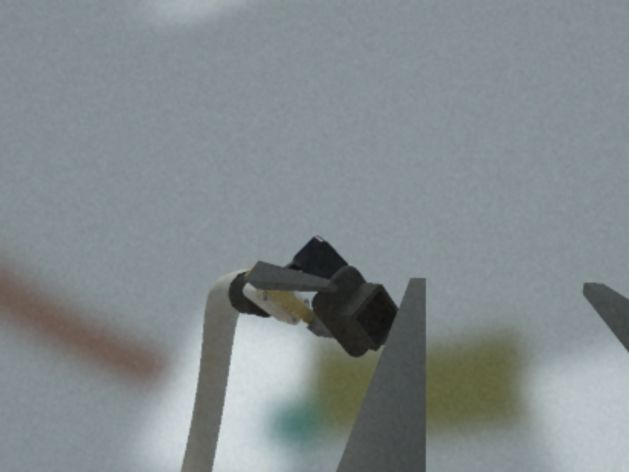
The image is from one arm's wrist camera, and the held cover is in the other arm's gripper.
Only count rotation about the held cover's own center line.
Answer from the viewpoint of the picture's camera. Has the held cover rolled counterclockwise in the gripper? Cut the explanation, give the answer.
No
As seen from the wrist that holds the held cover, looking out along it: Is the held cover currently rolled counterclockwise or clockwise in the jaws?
Counterclockwise
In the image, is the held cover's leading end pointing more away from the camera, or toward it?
Toward
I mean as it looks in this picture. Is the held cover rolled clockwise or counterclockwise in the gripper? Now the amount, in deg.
11 degrees clockwise
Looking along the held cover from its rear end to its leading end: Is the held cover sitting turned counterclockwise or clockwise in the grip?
Counterclockwise
